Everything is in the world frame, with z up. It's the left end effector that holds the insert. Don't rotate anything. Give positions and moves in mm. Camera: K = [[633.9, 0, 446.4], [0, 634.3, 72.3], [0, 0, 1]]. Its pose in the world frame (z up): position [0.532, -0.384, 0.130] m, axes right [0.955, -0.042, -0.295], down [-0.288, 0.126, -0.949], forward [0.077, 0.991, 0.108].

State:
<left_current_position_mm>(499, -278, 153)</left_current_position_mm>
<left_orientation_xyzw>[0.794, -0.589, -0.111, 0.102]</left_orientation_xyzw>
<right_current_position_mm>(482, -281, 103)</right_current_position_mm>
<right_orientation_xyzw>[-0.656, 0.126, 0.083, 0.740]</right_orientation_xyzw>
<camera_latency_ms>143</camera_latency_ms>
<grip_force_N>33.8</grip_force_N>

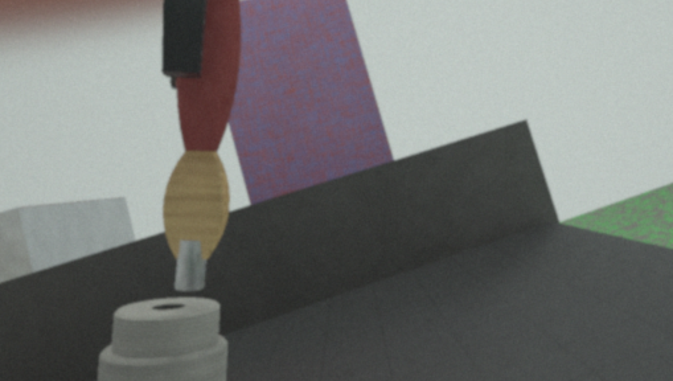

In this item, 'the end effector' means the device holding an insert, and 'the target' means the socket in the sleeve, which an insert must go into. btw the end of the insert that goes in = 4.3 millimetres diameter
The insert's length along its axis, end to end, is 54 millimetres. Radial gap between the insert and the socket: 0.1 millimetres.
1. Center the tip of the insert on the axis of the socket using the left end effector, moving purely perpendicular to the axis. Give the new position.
(496, -279, 154)

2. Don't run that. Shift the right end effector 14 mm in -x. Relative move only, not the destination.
(-14, 0, 0)
